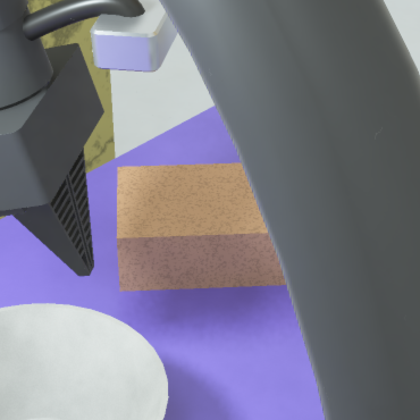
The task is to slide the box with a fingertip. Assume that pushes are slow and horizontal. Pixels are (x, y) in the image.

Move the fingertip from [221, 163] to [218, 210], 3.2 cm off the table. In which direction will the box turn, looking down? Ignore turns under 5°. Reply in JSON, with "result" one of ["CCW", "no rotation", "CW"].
{"result": "no rotation"}
